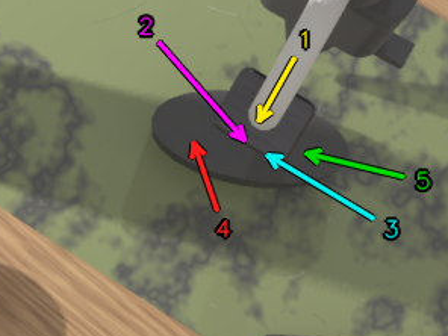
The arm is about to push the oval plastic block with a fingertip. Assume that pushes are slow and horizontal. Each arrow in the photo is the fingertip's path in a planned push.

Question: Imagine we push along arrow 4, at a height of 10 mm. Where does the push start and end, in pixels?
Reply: From [216, 209] to [194, 143]

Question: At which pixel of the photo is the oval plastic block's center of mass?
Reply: [247, 140]

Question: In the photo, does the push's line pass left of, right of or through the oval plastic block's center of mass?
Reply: Left of it

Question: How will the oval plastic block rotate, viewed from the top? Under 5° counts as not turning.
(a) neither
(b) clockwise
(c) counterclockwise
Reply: b
